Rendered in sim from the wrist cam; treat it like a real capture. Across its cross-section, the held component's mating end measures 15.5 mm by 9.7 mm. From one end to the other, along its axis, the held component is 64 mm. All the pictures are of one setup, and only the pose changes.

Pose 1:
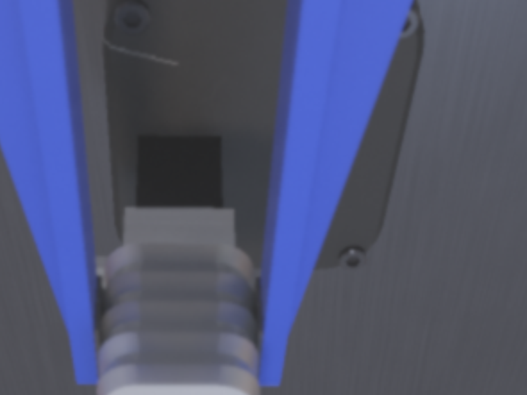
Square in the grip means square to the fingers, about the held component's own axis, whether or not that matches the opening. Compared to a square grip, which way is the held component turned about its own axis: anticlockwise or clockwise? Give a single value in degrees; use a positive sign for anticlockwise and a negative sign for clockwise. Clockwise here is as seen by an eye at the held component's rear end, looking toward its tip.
0.0

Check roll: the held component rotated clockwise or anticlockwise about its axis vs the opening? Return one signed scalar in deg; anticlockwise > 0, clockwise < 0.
0.0

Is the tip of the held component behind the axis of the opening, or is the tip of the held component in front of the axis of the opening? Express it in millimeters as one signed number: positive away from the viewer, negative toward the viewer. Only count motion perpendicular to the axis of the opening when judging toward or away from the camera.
0.0

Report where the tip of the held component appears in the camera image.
(179, 158)

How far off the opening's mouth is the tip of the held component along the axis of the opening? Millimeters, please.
0.1 mm

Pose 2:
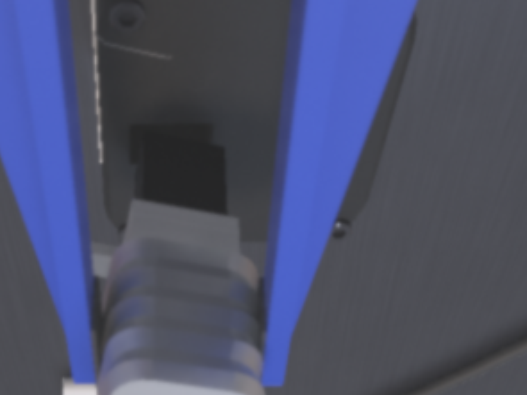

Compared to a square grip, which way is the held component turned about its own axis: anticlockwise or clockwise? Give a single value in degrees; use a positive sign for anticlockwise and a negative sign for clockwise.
-12.1

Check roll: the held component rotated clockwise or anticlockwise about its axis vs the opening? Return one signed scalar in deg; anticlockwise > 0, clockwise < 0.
-10.6

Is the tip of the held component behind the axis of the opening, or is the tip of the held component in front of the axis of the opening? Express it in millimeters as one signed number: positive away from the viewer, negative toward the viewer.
+1.1

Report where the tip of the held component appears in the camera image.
(179, 158)

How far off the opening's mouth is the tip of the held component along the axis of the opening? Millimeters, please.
2.7 mm

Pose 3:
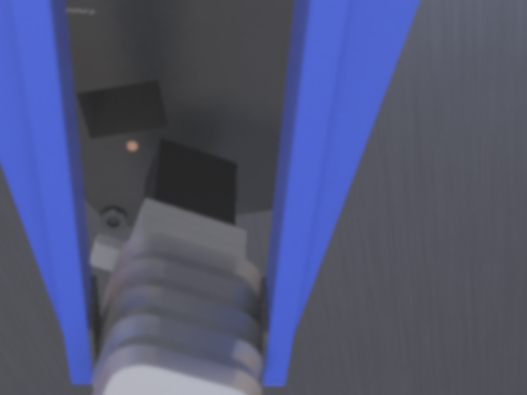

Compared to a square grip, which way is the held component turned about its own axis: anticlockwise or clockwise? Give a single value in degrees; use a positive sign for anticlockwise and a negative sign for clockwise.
-18.2

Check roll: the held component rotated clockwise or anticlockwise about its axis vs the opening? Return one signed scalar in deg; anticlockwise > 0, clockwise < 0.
-29.2

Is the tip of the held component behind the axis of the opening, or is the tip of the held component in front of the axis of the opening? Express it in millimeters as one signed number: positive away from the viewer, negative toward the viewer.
+6.7

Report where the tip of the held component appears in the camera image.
(191, 169)

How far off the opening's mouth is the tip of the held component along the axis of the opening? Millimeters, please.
8.0 mm

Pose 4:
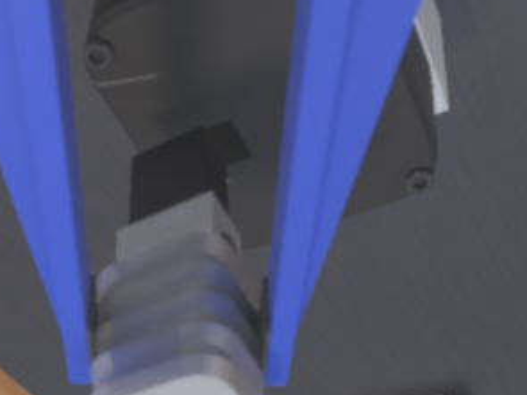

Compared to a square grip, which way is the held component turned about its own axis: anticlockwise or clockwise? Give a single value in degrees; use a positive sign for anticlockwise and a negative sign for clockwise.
+28.7

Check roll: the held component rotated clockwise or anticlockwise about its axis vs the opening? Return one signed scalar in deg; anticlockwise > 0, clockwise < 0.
-0.4

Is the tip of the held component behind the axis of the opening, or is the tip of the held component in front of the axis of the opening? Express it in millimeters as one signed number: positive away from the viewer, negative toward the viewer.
-7.2

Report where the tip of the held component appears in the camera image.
(179, 158)

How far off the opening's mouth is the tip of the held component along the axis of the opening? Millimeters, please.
11.5 mm

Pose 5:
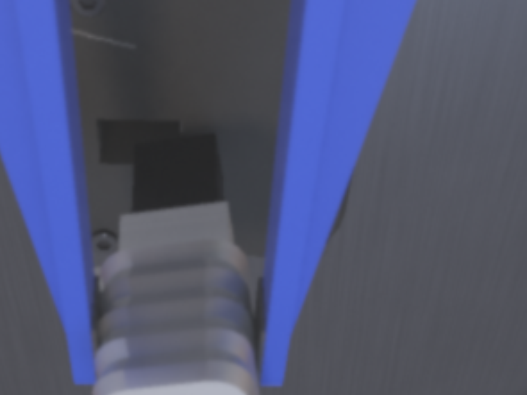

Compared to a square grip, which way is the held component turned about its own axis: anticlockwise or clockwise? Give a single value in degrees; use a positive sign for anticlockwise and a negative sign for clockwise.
+10.2

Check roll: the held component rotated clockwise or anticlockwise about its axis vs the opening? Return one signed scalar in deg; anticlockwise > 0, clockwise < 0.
+10.8

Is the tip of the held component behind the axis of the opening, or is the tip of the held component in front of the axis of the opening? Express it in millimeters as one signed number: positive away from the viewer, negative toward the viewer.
+1.1

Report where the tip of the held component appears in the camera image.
(179, 158)

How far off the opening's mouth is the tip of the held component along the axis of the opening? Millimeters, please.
2.7 mm

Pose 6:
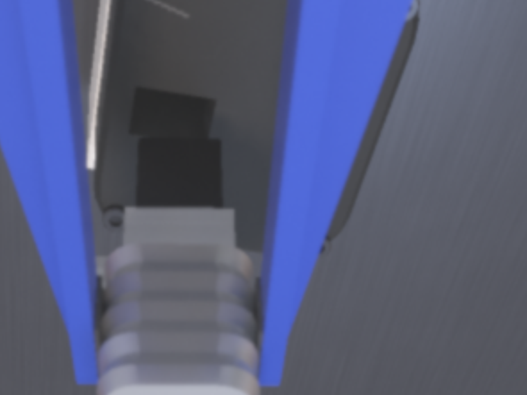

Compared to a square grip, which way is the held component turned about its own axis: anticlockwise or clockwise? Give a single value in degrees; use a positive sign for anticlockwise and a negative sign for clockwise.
0.0

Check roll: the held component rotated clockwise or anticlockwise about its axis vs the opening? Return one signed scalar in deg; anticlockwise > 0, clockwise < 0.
+10.2

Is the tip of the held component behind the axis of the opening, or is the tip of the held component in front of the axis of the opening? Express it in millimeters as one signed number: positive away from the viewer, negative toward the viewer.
+2.8

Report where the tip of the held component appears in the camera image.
(179, 158)

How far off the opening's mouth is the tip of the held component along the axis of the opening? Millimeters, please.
10.0 mm

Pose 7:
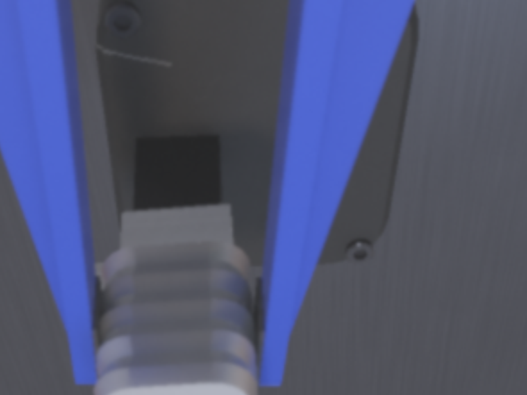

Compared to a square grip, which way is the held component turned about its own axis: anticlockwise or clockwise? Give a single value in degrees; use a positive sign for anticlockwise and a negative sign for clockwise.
+6.3

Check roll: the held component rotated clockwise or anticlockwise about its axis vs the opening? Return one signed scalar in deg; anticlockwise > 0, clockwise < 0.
+3.1

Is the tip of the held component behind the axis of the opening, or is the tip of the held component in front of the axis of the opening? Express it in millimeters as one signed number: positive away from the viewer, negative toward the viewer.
-0.1

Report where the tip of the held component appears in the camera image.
(179, 158)

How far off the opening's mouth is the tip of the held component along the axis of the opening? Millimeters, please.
0.1 mm

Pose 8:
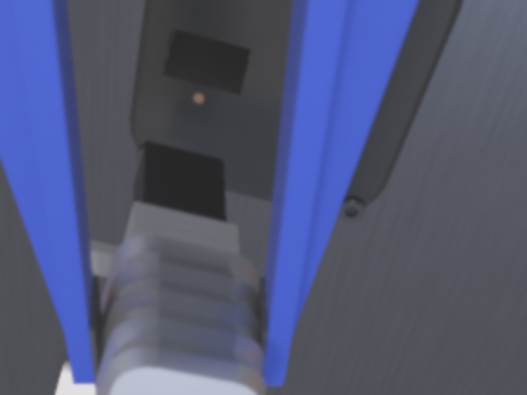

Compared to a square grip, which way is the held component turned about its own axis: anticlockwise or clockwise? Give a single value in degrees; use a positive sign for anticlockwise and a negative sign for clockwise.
-15.1

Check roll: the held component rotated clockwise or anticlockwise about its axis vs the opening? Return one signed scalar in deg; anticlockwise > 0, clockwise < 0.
-6.0

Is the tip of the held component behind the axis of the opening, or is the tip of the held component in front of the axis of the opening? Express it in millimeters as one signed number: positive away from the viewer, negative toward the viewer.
+12.3

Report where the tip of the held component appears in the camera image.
(178, 170)

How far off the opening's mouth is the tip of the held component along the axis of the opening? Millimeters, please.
17.3 mm
